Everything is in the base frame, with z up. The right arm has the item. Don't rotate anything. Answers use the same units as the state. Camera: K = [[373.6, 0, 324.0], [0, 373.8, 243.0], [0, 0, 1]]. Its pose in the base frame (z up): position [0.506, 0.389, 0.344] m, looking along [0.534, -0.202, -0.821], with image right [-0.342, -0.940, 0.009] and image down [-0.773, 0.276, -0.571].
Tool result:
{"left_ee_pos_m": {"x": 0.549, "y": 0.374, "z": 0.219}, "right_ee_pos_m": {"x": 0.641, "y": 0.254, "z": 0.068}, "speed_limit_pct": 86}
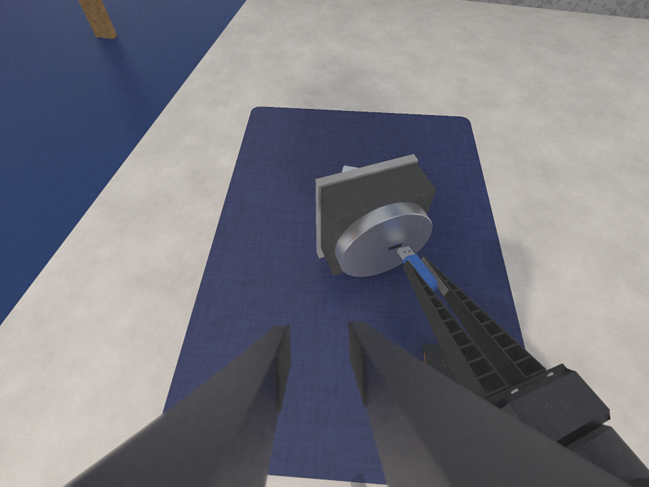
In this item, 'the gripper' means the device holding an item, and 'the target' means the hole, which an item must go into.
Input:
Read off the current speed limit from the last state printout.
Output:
86%
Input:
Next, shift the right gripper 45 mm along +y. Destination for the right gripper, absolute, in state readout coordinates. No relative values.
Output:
{"x": 0.641, "y": 0.299, "z": 0.068}
